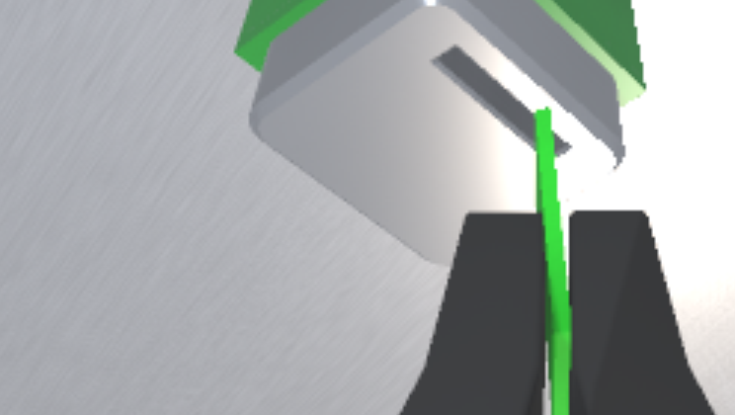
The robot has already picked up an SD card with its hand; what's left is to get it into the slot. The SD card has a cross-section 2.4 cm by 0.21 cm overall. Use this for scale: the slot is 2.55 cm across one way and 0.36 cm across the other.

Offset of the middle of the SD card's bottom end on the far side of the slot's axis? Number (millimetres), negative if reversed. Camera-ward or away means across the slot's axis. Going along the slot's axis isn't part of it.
2.7
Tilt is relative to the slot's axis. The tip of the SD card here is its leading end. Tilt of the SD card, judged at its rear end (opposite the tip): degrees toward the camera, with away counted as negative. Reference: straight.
-10°
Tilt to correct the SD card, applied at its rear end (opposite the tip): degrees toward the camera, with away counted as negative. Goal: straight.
10°
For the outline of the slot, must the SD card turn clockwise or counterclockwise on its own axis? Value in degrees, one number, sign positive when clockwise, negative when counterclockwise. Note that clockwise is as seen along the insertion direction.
-39
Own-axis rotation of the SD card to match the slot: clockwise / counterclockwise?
counterclockwise
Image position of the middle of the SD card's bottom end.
(542, 159)
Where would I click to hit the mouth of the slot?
(504, 106)
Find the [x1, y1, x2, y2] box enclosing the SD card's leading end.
[534, 106, 550, 207]
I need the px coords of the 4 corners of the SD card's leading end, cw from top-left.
(534, 107), (550, 106), (549, 206), (535, 207)
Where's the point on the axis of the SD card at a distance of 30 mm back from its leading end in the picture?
(560, 363)
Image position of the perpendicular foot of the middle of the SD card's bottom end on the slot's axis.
(504, 146)
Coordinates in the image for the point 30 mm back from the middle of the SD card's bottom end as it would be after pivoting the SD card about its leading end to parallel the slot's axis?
(549, 341)
